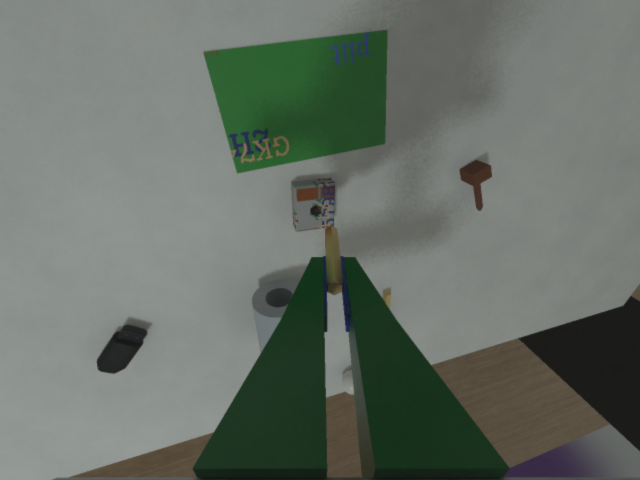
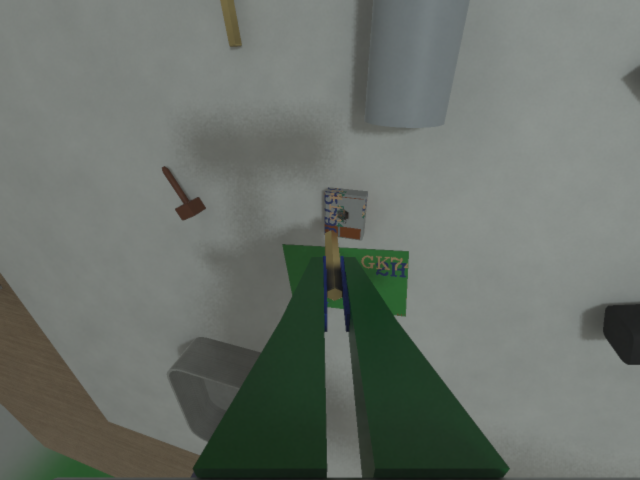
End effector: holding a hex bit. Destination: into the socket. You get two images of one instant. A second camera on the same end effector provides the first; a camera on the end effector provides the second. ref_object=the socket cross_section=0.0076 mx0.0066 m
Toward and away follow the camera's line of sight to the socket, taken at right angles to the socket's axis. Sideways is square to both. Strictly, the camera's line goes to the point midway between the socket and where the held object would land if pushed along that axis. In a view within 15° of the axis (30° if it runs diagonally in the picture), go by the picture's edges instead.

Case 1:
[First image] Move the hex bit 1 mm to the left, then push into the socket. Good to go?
Not yet. Tilt the hex bit's tail end 14 deg to the right and 9 deg further from the camera, pivoting on its leading end. Then make that move, and guide it straight in.
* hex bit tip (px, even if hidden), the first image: [331, 231]
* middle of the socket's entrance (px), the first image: [316, 211]
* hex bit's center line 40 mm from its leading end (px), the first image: [334, 281]
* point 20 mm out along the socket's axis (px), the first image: [326, 227]
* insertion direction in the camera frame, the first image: [-0.28, -0.51, 0.81]
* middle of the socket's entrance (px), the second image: [342, 215]
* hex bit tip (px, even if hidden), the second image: [330, 236]
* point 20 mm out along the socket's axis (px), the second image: [334, 231]
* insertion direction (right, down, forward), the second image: [0.28, -0.49, 0.83]
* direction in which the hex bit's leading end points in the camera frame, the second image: [0.00, -0.52, 0.86]
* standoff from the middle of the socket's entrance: 25 mm
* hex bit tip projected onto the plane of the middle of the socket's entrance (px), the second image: [341, 215]
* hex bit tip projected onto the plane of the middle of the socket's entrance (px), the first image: [317, 210]
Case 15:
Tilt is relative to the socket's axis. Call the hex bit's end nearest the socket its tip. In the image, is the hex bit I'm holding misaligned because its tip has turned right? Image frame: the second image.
No
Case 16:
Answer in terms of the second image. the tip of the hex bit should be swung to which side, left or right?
right
